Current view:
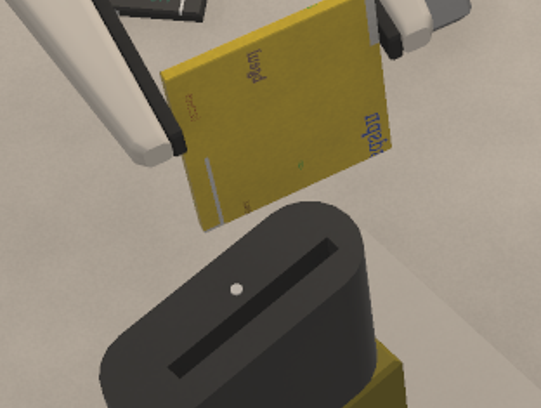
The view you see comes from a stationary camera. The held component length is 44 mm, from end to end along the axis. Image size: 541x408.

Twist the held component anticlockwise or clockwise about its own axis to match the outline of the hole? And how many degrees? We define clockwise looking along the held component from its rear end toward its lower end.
16.3° anticlockwise

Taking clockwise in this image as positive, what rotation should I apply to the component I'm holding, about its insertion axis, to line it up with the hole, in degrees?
-16.3°

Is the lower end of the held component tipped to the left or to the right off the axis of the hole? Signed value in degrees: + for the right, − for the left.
0.7

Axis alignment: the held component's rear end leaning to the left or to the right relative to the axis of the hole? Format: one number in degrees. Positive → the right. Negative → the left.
-0.7

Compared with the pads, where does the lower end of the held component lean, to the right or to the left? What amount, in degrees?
0.2° right

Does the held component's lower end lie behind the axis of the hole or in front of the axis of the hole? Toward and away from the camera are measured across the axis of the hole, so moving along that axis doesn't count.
Behind

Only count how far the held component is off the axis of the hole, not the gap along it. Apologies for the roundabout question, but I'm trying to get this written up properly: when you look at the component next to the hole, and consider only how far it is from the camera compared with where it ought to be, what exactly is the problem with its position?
It's too far from the camera

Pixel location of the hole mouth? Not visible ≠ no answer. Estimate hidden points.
(254, 307)

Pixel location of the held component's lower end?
(296, 186)

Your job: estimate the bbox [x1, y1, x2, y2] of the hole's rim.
[167, 236, 339, 379]

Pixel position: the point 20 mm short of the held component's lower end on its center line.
(283, 118)

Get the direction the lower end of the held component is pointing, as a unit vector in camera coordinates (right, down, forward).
[0.02, 0.46, 0.89]

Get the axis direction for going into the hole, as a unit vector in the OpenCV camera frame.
[0.01, 0.47, 0.88]

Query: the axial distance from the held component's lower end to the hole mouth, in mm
12

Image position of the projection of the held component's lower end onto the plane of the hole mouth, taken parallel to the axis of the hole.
(302, 224)

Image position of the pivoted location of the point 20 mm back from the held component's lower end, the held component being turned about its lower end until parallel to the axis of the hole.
(285, 117)
